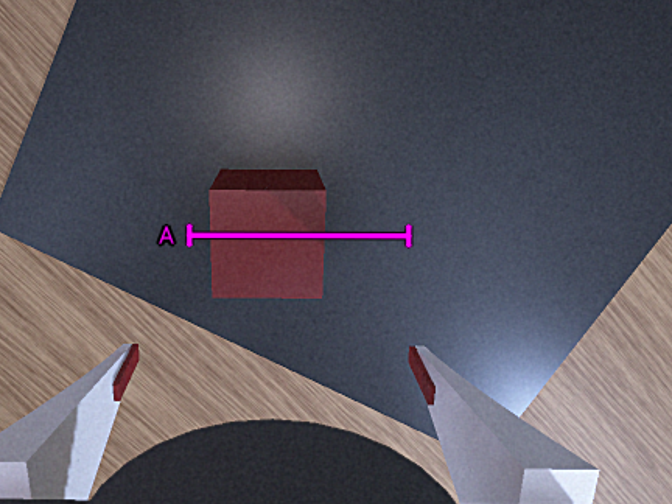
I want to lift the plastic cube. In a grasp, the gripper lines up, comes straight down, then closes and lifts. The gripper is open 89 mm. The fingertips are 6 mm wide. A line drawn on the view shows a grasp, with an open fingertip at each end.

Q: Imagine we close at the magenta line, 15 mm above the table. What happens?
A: It's held firmly, and lifts cleanly.
